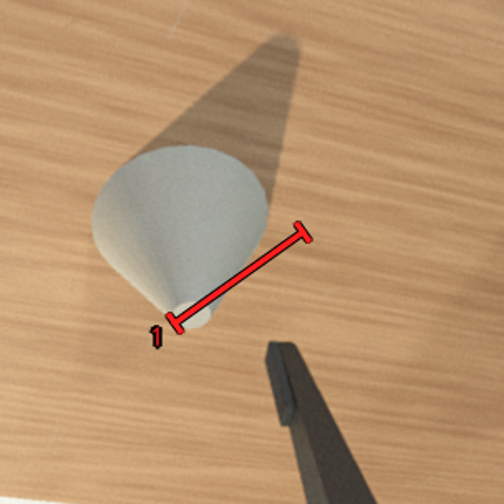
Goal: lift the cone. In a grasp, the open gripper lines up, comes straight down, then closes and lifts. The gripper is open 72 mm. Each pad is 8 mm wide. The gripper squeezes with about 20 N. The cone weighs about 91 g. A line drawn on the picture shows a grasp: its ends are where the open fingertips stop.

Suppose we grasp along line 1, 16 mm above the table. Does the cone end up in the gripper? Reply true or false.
false
